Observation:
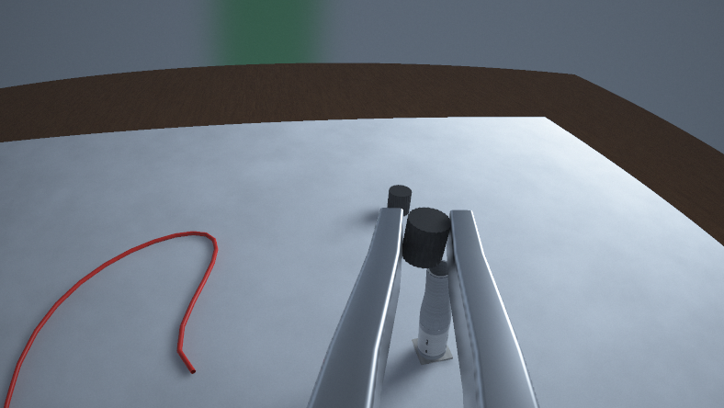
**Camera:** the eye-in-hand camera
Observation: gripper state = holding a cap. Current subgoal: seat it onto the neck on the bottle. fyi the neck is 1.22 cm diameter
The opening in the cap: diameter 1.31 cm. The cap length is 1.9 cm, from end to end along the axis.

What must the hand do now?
Tilt the cap's tail end 8 degrees left and 3 degrees to the near side, pivoting on its leading end. Shift the cap 8.7 mm right. Then guide it straight on.

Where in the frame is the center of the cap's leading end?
[421, 254]

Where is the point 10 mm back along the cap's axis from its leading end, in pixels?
[425, 236]

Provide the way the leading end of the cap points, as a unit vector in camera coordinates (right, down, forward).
[-0.14, 0.88, 0.45]

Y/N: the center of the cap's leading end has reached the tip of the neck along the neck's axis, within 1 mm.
no

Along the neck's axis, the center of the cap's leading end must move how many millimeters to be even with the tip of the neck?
7.5 mm

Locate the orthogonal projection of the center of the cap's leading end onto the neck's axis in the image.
[441, 255]

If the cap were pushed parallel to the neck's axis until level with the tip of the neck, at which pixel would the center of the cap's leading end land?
[420, 267]

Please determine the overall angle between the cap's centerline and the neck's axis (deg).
8
